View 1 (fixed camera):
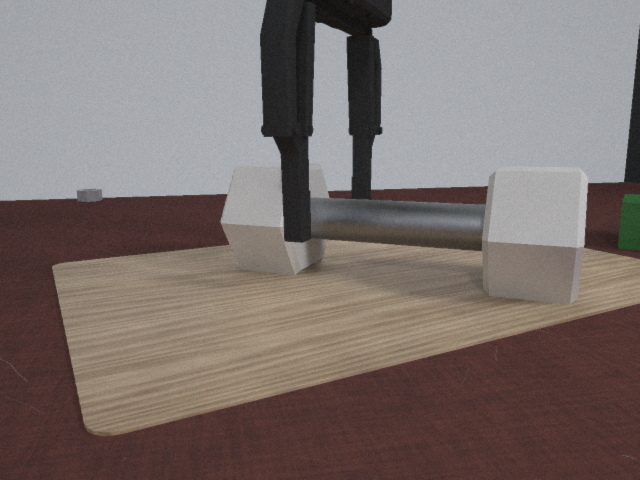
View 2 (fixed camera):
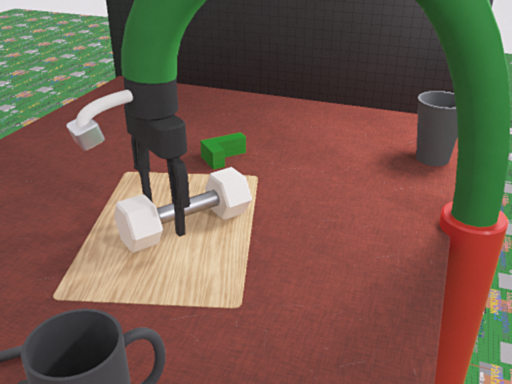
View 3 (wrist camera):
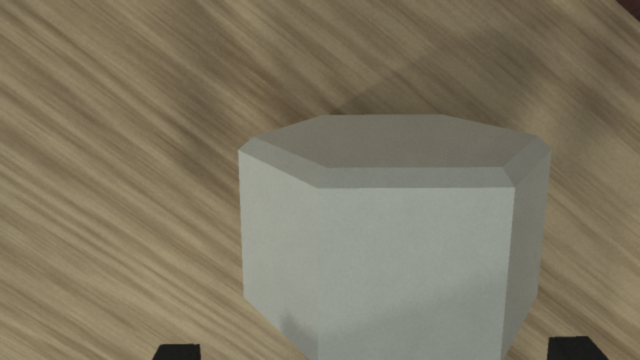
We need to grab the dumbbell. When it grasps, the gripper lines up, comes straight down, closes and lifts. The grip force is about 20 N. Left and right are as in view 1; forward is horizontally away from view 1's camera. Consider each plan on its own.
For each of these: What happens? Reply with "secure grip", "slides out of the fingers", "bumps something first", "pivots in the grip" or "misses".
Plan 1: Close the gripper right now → pivots in the grip
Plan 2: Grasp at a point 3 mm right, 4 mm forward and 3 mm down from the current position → pivots in the grip
